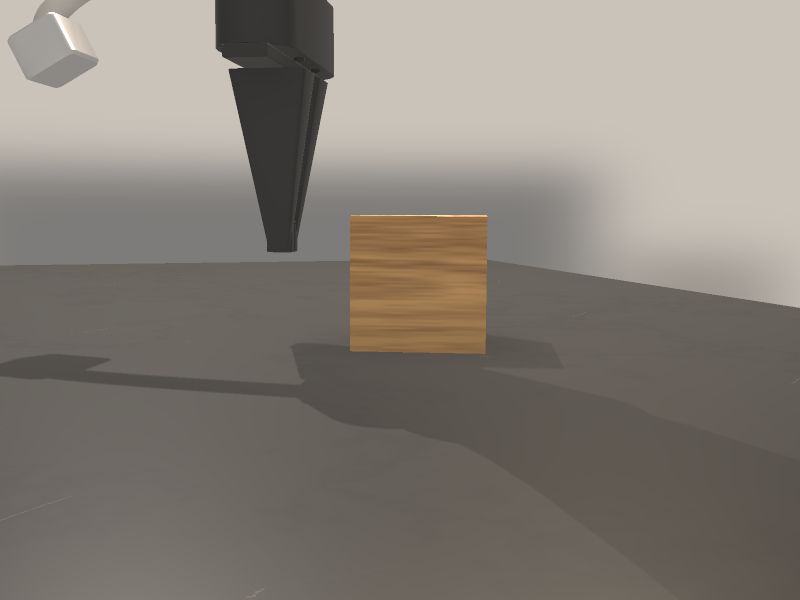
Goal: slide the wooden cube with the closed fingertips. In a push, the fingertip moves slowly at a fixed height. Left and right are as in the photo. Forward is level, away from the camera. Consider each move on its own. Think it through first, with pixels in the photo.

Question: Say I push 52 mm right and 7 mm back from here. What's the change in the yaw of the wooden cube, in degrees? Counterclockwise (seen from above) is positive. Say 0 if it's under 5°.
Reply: Center of mass: (422, 279)
Path: (282, 251) to (384, 252)
The line of the push goes through the center of mass.
That leaves almost no lever to turn it.
Answer: 0

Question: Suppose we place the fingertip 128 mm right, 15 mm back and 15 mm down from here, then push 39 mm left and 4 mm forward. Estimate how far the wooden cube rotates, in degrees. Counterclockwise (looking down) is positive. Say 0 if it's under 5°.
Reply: Center of mass: (422, 279)
Path: (538, 283) to (458, 282)
The line of the push goes through the center of mass.
That leaves almost no lever to turn it.
Answer: 0

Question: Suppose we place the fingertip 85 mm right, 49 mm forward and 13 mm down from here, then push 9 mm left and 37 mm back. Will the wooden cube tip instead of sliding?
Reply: Center of mass: (422, 279)
Path: (444, 270) to (430, 275)
The push is 32 mm up, and the edge of the base is 32 mm past the center of mass.
Tipping takes table friction over about 1.0, and most tables have less.
Answer: No

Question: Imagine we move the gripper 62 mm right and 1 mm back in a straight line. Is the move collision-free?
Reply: Path of the gripper's tip: (282, 251) to (404, 252)
Height above the table: 45 mm to 45 mm
After 33 mm, a finger hits the wooden cube at (364, 215).
Answer: No

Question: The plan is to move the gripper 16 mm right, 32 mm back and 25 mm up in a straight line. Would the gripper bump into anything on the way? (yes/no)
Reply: Path of the gripper's tip: (282, 251) to (307, 202)
Height above the table: 45 mm to 69 mm
Nothing is in the way.
Answer: no
